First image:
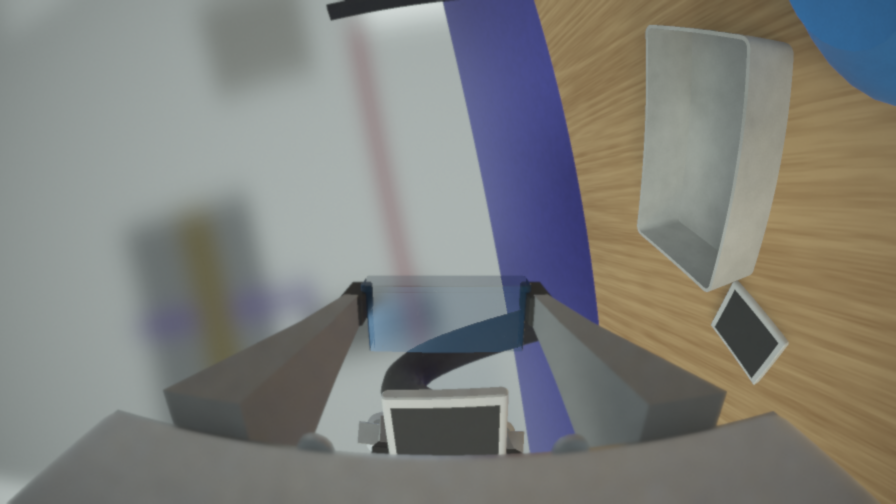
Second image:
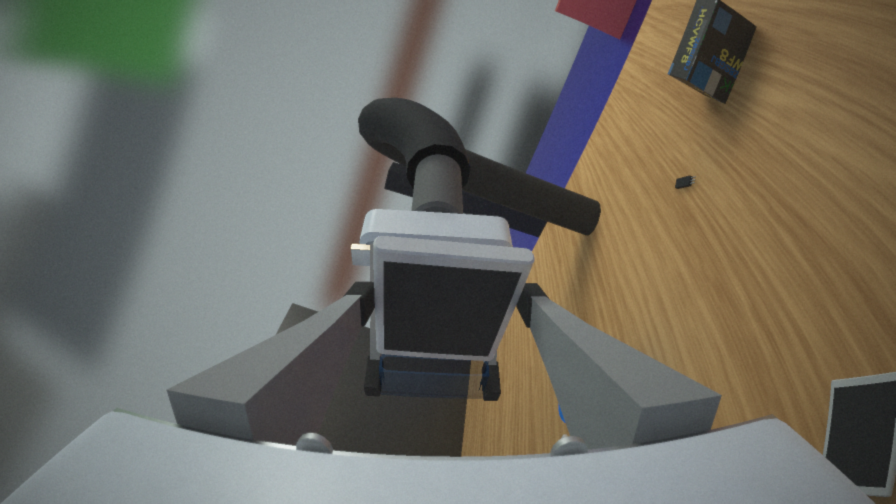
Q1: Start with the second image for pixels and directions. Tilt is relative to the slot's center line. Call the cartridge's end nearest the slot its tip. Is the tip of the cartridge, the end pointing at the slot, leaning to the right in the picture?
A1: No

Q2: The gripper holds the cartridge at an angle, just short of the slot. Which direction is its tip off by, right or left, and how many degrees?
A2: Left, 2 degrees

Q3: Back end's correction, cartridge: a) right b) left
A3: b

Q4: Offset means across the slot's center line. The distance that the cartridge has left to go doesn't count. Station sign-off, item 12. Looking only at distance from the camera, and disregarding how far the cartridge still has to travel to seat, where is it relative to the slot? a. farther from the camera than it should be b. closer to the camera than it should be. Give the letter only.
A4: b
